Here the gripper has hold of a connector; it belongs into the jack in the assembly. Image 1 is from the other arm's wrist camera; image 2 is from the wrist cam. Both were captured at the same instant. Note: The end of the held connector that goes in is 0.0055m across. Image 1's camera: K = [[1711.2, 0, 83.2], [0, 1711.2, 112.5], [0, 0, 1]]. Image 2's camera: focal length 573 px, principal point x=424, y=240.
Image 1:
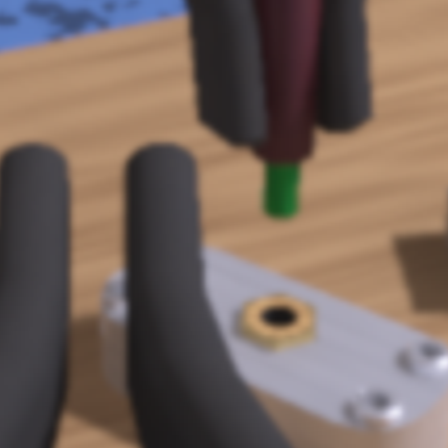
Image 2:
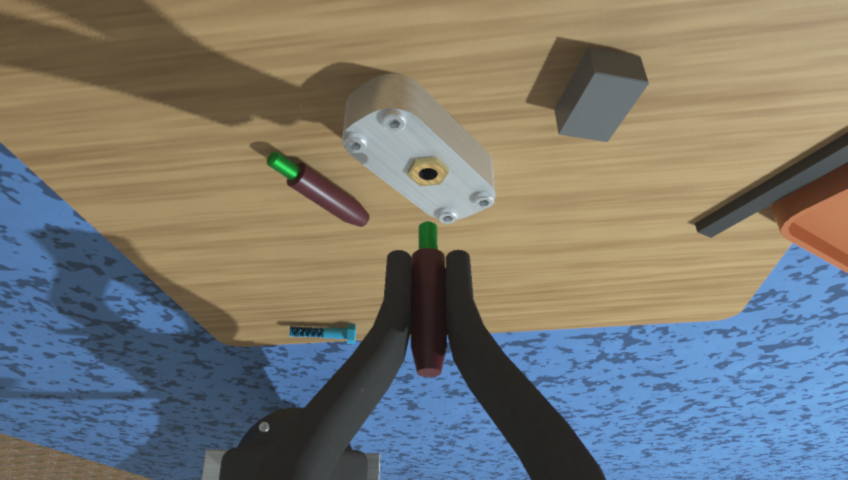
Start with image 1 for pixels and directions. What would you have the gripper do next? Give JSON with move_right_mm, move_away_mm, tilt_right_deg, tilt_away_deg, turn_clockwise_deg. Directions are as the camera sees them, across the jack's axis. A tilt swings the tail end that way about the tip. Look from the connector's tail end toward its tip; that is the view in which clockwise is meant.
{"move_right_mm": 0.1, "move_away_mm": 0.2, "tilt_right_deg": 0, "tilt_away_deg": -1, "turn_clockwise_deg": 0}
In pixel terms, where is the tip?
x=280, y=213
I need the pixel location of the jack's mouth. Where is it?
x=278, y=316
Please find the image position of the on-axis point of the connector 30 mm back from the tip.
x=285, y=32
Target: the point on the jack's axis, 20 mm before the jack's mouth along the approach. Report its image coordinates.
x=281, y=207
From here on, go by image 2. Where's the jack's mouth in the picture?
x=428, y=174
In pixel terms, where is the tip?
x=427, y=224
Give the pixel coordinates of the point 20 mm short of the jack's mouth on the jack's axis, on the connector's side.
x=428, y=227
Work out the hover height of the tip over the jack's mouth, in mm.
19.0 mm
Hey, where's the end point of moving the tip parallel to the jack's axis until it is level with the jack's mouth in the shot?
x=427, y=174
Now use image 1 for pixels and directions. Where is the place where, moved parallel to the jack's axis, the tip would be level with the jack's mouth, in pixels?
x=278, y=317
